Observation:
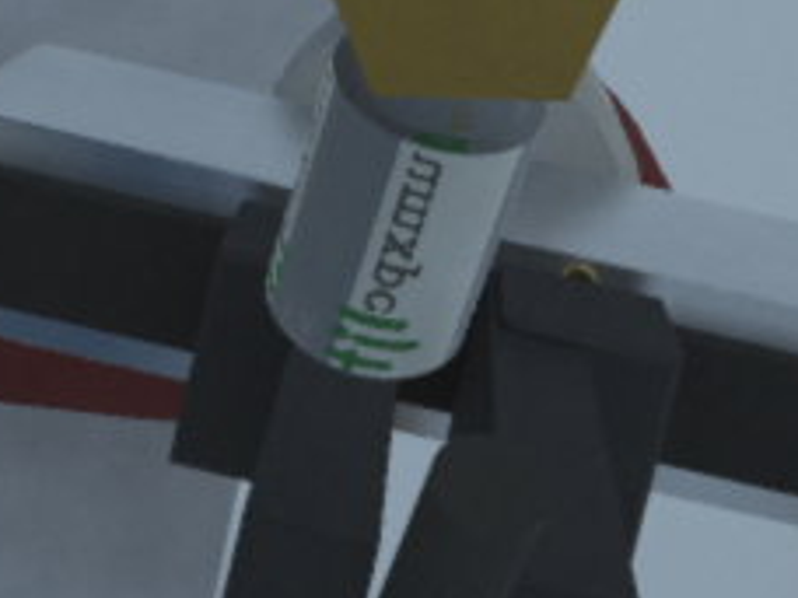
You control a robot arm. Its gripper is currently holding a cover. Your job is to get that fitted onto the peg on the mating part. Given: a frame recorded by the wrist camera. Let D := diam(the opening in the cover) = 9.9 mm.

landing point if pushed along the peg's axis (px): (359, 323)
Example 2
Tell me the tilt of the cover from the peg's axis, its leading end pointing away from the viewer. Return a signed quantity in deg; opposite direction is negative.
-5
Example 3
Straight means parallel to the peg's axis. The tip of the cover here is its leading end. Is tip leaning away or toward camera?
toward
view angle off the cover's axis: 48°
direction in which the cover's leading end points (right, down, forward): [-0.26, 0.83, 0.49]
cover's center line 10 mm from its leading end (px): (397, 207)
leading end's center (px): (365, 304)
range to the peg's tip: 14.2 cm
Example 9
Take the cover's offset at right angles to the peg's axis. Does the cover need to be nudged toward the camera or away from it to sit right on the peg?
Toward it
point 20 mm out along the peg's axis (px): (569, 301)
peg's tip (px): (490, 485)
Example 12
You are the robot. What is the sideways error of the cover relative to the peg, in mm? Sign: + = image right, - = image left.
-13.6 mm
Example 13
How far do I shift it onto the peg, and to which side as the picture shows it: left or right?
13.6 mm to the right
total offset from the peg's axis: 1.67 cm
